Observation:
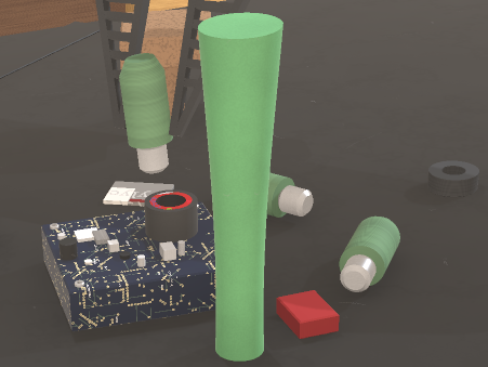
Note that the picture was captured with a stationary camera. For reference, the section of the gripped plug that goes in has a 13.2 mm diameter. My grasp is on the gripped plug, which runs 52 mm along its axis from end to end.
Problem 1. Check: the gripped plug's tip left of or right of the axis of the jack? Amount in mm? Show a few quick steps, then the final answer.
Lower end at [154, 169], jack at [170, 200]
Gap along the axis ≈ 12.3 mm
Pushed straight in, it lands at [155, 194]
Its miss has a component of 15.3 px left
Scale that way ≈ 2.22 px/mm
Offset = 15.3 / 2.22 = 6.9 mm
So: left, 6.9 mm
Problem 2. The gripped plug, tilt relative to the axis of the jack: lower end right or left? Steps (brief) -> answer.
Lower end at [154, 169]
50 mm back along its center line: [140, 62]
If it were straight, that would be at [151, 62]
The difference has a component of 10.7 px left
At about 2.33 px/mm, that's 10.7 / 2.33 = 4.6 mm
Its top leans asin(4.6 / 50) = 5° that way, so its lower end points right
So: right
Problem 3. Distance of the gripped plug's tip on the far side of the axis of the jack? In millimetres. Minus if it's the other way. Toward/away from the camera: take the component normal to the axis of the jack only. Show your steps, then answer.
Lower end at [154, 169], jack at [170, 200]
Gap along the axis ≈ 12.3 mm
Pushed straight in, it lands at [155, 194]
Its miss has a component of 6.8 px away from the camera
Scale that way ≈ 0.92 px/mm
Offset = 6.8 / 0.92 = 7.4 mm
So: +7.4
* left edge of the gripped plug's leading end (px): [144, 170]
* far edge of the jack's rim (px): [170, 194]
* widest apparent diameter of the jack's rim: 30 px
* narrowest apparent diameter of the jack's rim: 13 px
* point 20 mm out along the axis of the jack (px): [169, 159]
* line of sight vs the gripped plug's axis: 69°
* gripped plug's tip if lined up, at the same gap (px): [170, 175]
